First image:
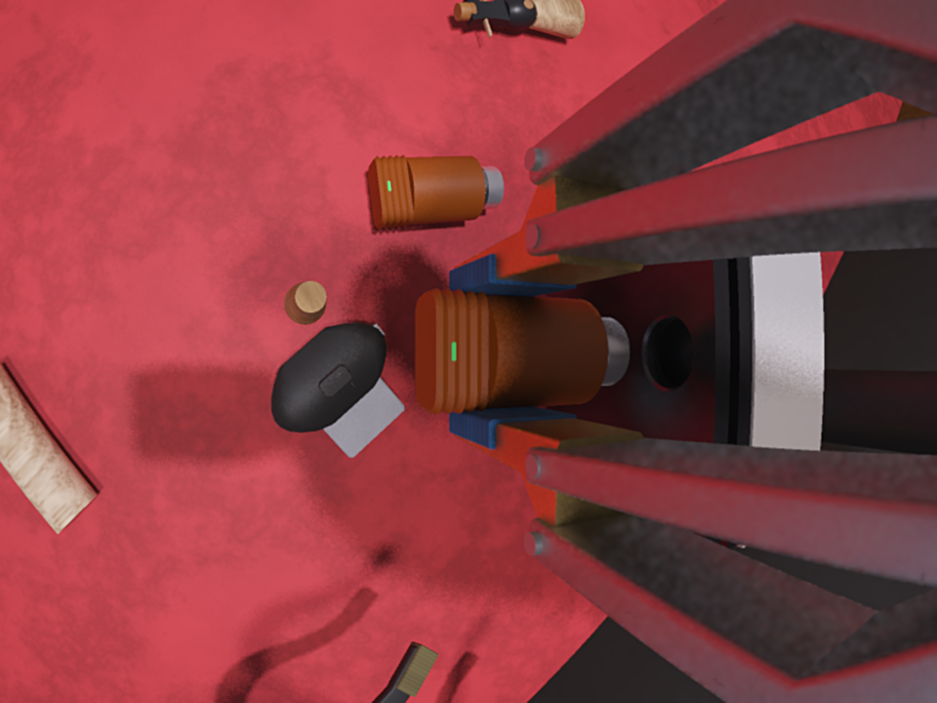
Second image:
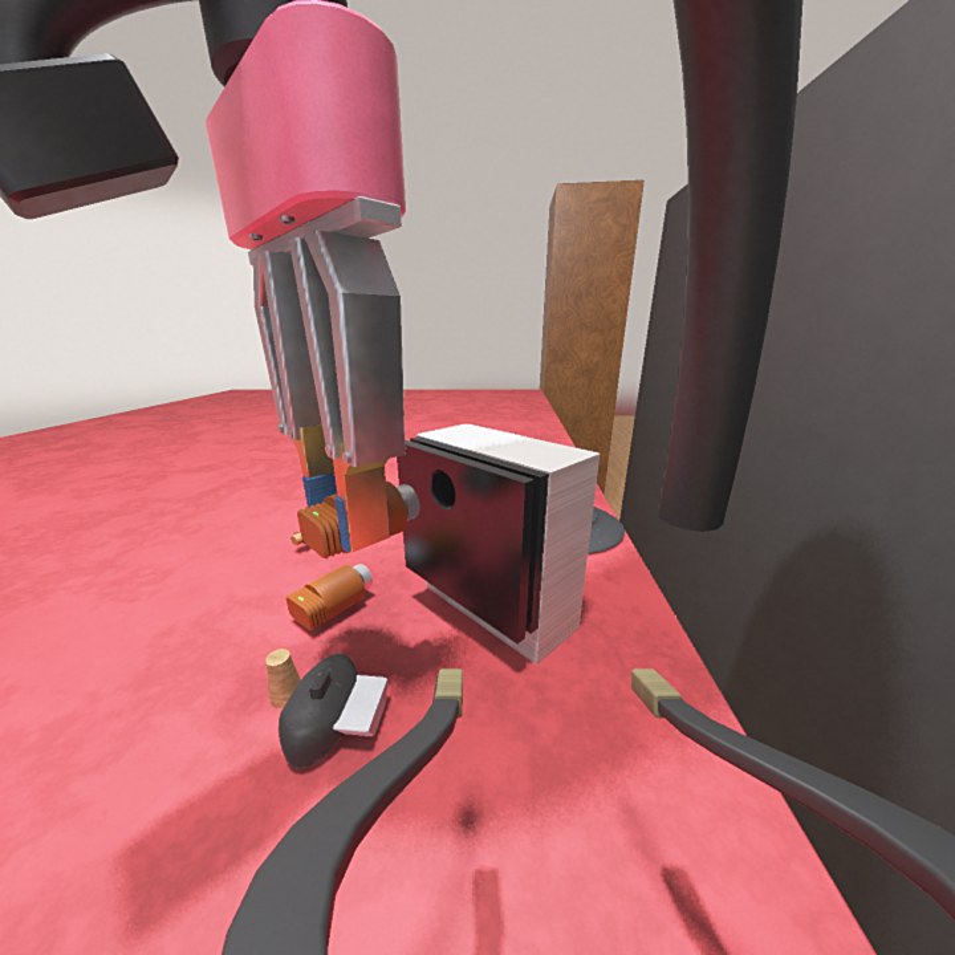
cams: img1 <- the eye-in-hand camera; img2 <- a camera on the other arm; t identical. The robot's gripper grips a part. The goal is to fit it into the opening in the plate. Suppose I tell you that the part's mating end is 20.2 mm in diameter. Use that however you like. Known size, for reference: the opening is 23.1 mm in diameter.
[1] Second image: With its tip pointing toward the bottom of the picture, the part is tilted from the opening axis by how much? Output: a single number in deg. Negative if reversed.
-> 0
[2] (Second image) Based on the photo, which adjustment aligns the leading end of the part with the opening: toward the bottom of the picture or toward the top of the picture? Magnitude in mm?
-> 0 mm
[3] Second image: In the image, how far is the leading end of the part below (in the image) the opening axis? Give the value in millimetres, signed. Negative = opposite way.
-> 0
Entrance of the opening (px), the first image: [666, 353]
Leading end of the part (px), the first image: [609, 351]
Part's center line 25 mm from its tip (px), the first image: [537, 351]
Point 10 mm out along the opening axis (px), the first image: [644, 353]
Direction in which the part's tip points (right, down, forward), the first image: [0.92, 0.00, 0.38]
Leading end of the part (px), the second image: [409, 501]
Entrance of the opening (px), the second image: [442, 489]
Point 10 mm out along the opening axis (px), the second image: [429, 494]
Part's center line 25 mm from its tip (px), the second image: [370, 514]
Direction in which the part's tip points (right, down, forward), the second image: [0.73, -0.26, 0.63]
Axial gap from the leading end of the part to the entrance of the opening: 24 mm
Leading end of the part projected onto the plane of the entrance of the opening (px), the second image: [441, 490]
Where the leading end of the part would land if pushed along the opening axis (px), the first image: [665, 351]
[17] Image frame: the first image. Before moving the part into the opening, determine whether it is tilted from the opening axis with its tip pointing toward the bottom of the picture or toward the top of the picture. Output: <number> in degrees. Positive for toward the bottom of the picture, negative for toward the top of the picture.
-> 0
